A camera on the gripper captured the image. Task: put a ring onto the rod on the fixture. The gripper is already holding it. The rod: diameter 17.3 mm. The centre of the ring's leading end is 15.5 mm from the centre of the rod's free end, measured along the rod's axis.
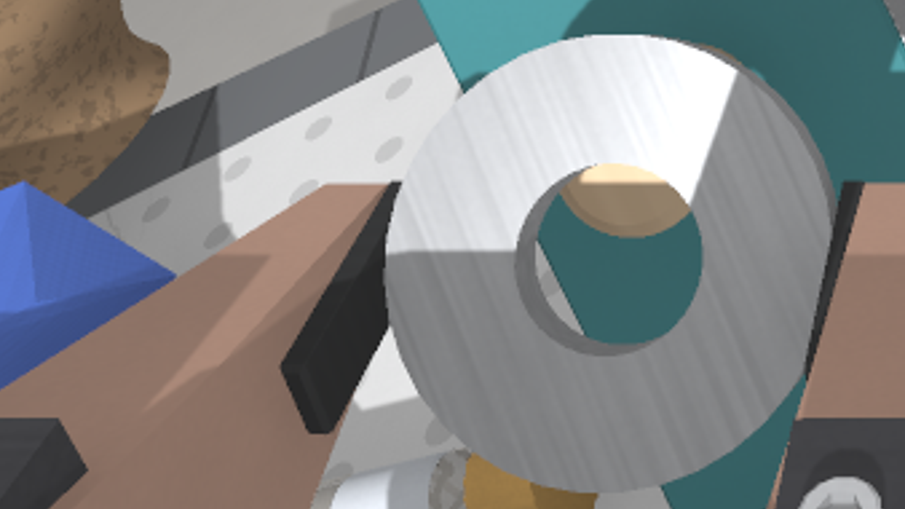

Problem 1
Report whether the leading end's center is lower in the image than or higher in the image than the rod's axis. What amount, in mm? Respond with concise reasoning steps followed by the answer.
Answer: Leading end at (626, 251), rod at (624, 165)
Gap along the axis ≈ 15.5 mm
Pushed straight on, it lands at (671, 205)
Its miss has a component of 39.9 px down in the image
Scale that way ≈ 8.97 px/mm
Offset = 39.9 / 8.97 = 4.4 mm
So: 4.4 mm lower

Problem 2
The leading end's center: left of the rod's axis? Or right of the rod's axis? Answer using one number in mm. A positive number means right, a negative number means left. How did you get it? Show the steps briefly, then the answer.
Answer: Leading end at (626, 251), rod at (624, 165)
Gap along the axis ≈ 15.5 mm
Pushed straight on, it lands at (671, 205)
Its miss has a component of 46.8 px right
Scale that way ≈ 9.1 px/mm
Offset = 46.8 / 9.1 = 5.1 mm
So: 5.1

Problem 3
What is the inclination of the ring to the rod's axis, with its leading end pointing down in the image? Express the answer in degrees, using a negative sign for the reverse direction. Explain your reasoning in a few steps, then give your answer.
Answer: Leading end at (626, 251)
10 mm back along its center line: (590, 267)
If it were straight, that would be at (590, 286)
The difference has a component of 18.5 px up in the image
At about 10.71 px/mm, that's 18.5 / 10.71 = 1.7 mm
Its tail end leans asin(1.7 / 10) = 10° that way, so its leading end points down in the image
So: 10

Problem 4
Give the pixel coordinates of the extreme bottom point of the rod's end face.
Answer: (625, 225)

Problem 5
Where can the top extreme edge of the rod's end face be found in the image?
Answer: (623, 106)

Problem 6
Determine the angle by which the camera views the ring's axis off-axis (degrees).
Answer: 19

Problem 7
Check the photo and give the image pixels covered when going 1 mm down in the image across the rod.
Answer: 9.0

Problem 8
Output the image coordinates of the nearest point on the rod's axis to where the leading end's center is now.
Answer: (573, 207)
